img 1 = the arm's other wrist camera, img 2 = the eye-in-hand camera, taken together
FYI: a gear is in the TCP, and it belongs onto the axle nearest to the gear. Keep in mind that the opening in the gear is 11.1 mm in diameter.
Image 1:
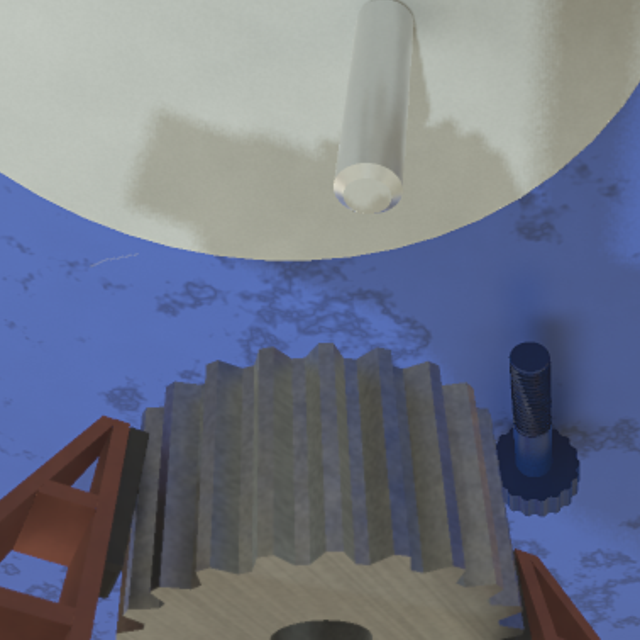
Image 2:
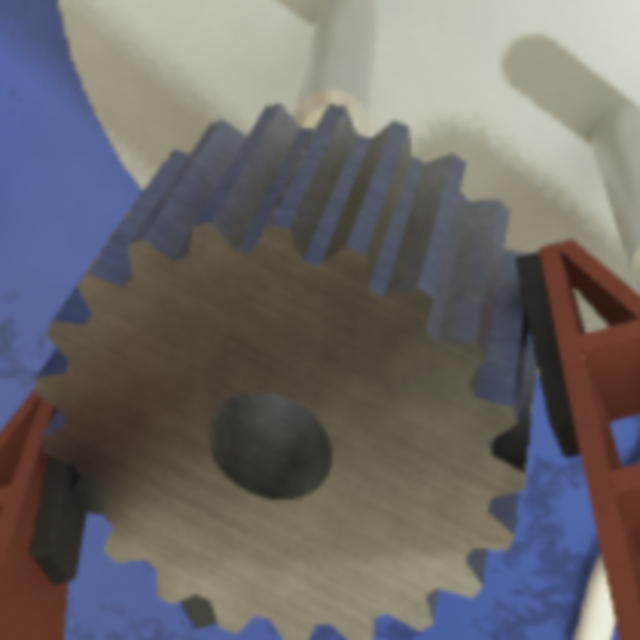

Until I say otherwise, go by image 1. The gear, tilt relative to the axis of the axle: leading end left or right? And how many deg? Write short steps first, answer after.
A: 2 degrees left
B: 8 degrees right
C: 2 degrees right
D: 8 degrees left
Leading end at (314, 445)
20 mm back along its center line: (320, 610)
If it were straight, that would be at (295, 604)
The difference has a component of 25.3 px right
At about 9.23 px/mm, that's 25.3 / 9.23 = 2.7 mm
Its tail end leans asin(2.7 / 20) = 8° that way, so its leading end points left
Final answer: D
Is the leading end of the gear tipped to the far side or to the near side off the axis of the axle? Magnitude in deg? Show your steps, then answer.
If it were straight, the gear would be seen about 57° from end-on
It's seen about 61° from end-on
Its tail end leans 61 - 57 = 4° to the far side, so its leading end points to the near side
Final answer: Near side, 4 degrees
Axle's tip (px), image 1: (367, 196)
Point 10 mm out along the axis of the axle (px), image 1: (362, 243)
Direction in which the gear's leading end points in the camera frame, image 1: [-0.03, -0.73, 0.69]
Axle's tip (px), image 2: (330, 130)
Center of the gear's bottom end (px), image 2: (326, 295)
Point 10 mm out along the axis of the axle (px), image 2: (325, 162)
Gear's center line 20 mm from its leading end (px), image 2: (278, 423)
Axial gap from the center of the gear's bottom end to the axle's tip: 45.0 mm
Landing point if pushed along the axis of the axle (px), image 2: (349, 117)
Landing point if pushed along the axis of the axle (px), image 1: (345, 193)
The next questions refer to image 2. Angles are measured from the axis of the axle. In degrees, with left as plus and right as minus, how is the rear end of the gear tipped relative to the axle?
+8°
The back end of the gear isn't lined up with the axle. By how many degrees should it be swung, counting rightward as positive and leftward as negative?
+8°
